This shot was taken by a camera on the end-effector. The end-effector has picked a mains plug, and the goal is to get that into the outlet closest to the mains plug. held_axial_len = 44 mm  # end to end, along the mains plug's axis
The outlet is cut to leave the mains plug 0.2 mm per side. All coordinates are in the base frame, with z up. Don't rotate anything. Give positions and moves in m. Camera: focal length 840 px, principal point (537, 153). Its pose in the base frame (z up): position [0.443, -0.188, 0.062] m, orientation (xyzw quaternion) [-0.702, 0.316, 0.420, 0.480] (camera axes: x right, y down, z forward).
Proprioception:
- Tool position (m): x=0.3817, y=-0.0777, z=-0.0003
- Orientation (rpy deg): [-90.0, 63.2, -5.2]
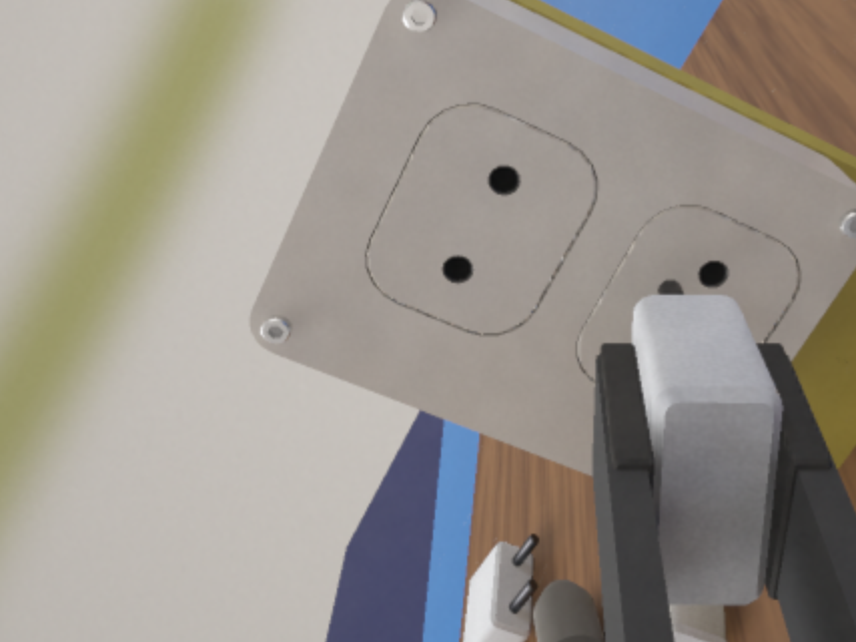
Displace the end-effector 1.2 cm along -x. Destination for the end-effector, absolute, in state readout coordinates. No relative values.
x=0.3697, y=-0.0777, z=-0.0003

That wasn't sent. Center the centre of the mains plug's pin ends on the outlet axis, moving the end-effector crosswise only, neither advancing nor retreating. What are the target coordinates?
x=0.3858, y=-0.0777, z=-0.0029
